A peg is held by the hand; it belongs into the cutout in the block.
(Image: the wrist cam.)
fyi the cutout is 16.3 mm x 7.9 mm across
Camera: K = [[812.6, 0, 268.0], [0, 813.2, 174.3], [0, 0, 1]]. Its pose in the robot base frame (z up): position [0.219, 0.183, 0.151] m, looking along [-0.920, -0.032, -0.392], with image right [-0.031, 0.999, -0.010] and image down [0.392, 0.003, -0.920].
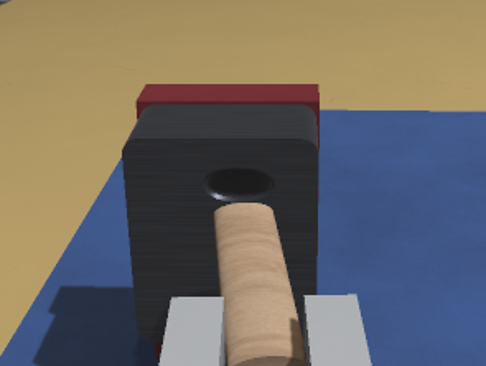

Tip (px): x=243, y=212
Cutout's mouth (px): x=238, y=184
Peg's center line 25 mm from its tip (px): x=252, y=267
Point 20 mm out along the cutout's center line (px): x=232, y=220
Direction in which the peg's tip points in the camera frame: [-0.10, -0.42, 0.90]
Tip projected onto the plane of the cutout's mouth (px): x=245, y=197
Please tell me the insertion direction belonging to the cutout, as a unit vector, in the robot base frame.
[-1.00, 0.00, 0.00]
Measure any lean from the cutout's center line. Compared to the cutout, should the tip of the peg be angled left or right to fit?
Right.
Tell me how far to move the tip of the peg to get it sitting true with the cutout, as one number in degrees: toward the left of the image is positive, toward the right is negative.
-8°
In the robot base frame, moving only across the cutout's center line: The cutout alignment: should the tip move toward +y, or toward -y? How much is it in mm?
1.6 mm -y
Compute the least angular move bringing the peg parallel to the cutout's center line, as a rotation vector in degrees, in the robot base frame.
[0, -2, -8]
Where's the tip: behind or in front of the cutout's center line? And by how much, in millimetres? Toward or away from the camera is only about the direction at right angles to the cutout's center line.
3.2 mm behind
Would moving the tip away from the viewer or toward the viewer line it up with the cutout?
Toward
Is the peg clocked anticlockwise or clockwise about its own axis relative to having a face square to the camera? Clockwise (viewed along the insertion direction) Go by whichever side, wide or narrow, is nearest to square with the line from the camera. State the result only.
Clockwise
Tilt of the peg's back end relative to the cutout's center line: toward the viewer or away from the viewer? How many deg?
0°
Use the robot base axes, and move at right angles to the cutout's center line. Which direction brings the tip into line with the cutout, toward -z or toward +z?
+z
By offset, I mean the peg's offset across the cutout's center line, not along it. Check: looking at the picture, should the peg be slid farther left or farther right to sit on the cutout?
Farther left
